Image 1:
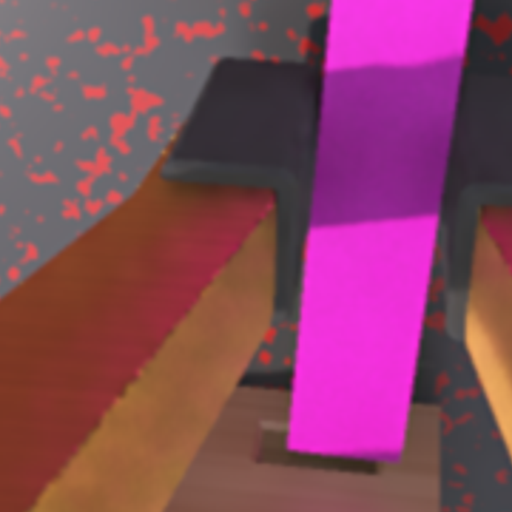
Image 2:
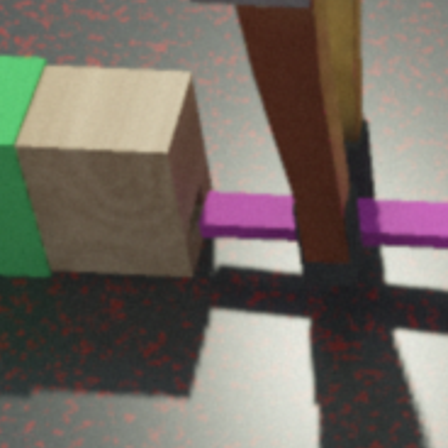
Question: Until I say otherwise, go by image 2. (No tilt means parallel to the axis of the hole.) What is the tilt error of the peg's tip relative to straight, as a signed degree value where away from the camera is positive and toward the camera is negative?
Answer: +3.7°

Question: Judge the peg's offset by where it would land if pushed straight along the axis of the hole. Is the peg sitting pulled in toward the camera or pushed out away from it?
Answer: Pulled in toward the camera, 4 mm.

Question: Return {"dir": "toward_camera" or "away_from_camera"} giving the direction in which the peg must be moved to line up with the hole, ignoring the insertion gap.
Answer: {"dir": "away_from_camera"}
